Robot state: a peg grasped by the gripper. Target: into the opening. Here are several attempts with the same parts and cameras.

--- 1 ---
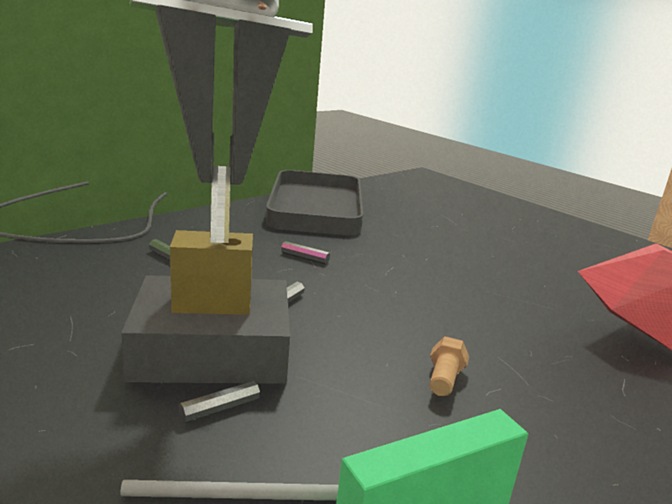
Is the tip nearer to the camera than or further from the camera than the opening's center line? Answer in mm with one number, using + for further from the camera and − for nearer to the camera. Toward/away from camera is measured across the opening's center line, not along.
-8.3
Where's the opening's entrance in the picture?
(231, 241)
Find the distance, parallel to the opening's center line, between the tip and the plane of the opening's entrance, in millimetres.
2.8 mm

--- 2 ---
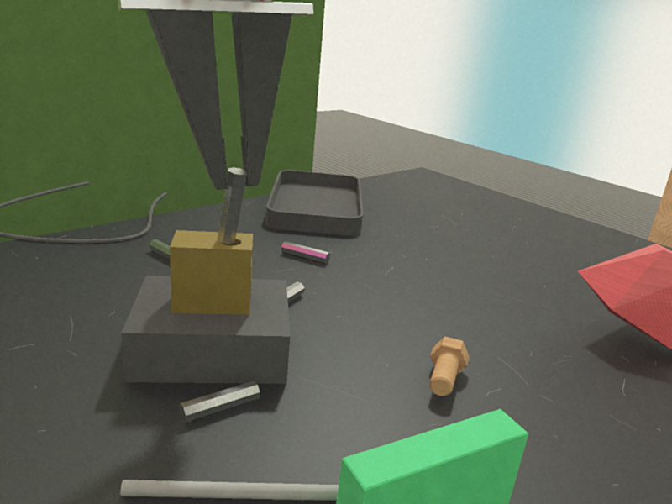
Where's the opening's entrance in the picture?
(231, 241)
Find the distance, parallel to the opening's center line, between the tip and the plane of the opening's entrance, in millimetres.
1.0 mm

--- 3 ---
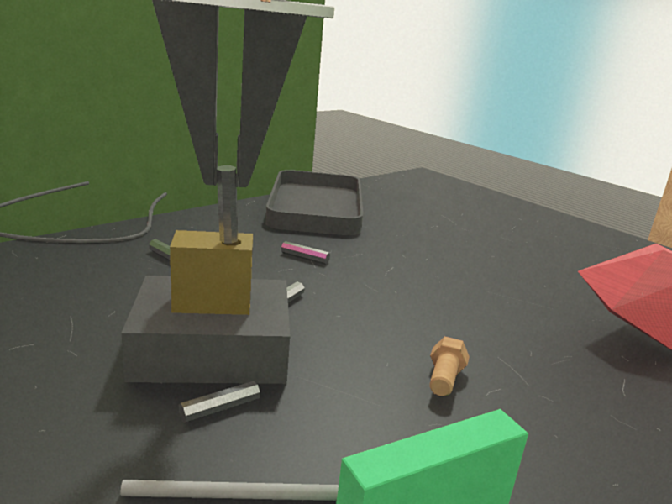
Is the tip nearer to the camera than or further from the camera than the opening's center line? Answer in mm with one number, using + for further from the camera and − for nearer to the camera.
-2.5
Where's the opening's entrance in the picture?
(231, 241)
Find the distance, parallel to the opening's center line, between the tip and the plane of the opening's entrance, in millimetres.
2.4 mm

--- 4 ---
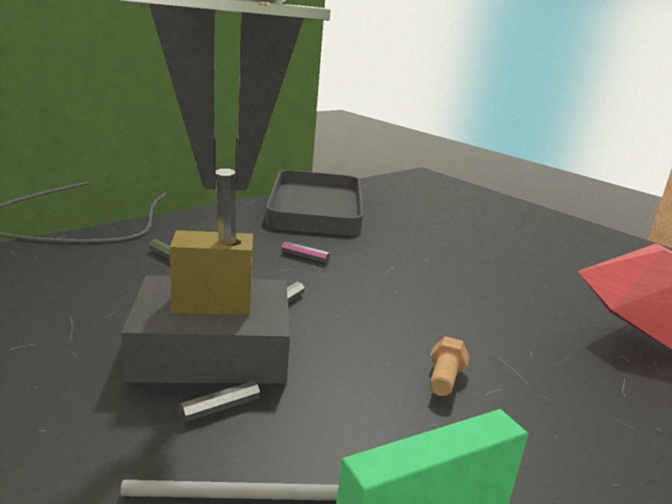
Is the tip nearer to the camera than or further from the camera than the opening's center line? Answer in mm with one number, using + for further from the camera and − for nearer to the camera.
-0.3
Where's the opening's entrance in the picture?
(231, 241)
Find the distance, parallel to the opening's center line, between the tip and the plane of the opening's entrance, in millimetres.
0.7 mm

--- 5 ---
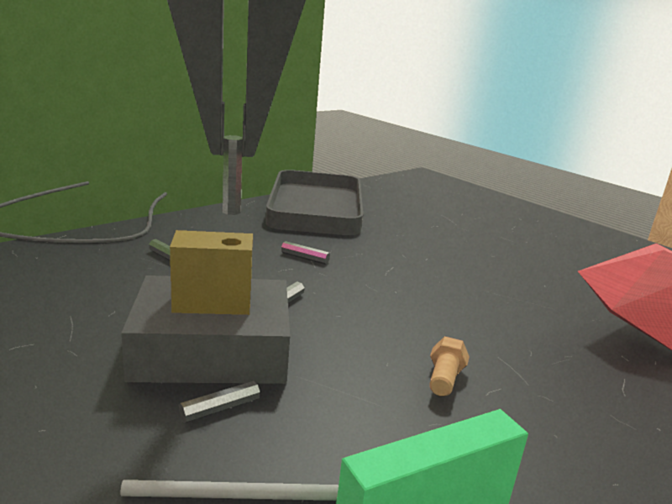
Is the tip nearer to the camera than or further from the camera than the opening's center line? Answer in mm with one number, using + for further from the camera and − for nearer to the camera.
0.0
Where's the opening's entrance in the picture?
(231, 241)
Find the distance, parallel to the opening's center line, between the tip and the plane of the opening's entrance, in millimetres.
19.3 mm
